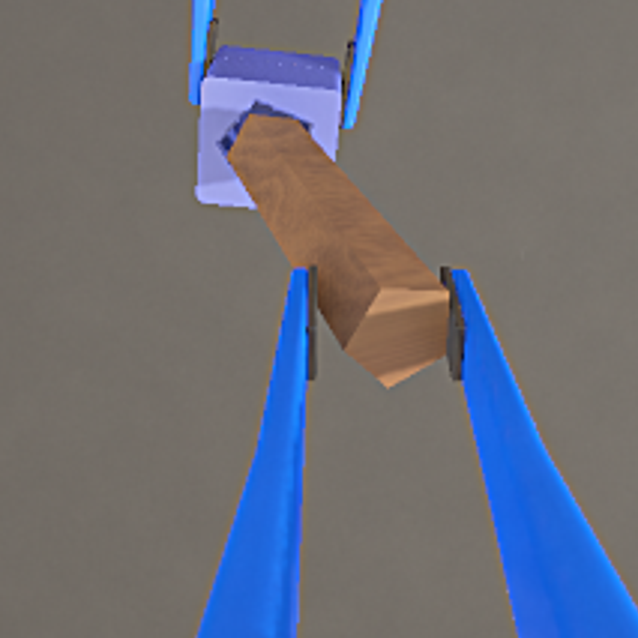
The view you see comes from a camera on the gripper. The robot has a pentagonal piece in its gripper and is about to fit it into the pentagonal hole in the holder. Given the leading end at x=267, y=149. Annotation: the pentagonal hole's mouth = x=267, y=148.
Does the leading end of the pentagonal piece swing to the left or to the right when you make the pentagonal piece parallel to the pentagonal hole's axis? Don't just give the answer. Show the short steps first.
Leading end at x=267, y=149
50 mm back along its center line: x=322, y=225
If it were straight, that would be at x=253, y=223
The difference has a component of 69.1 px to the right
At about 4.48 px/mm, that's 69.1 / 4.48 = 15.4 mm
Its tail end leans asin(15.4 / 50) = 18° that way, so its leading end points to the left
So: right
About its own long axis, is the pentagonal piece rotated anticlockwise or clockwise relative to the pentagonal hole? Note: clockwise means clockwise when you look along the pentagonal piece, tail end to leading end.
anticlockwise
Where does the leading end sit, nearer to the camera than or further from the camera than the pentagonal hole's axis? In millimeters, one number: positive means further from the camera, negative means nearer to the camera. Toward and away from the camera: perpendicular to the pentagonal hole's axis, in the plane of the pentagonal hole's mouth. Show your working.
Leading end at x=267, y=149, pentagonal hole at x=267, y=148
Gap along the axis ≈ 6.9 mm
Pushed straight in, it lands at x=268, y=141
Its miss has a component of 6.9 px nearer to the camera
Scale that way ≈ 3.43 px/mm
Offset = 6.9 / 3.43 = 2.0 mm
So: -2.0
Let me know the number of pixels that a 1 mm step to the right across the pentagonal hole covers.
3.6
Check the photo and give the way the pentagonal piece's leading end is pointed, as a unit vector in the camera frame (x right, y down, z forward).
[-0.32, -0.46, 0.83]
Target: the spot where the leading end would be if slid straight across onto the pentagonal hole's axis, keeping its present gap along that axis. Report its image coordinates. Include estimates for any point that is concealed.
x=266, y=156
